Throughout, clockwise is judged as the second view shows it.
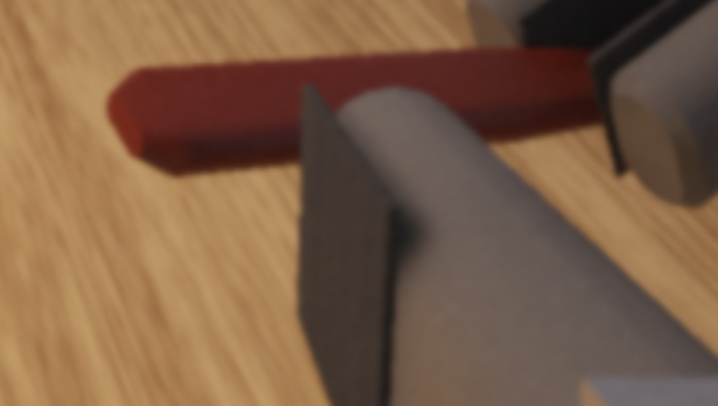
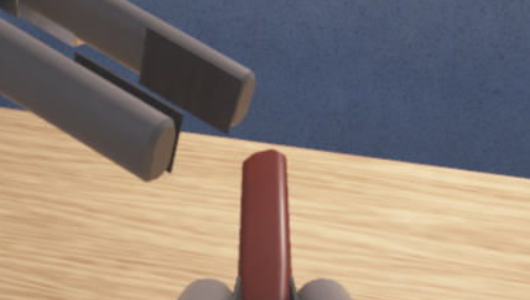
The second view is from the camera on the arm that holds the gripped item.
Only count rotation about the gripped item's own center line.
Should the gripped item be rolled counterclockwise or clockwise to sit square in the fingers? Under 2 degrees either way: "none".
clockwise
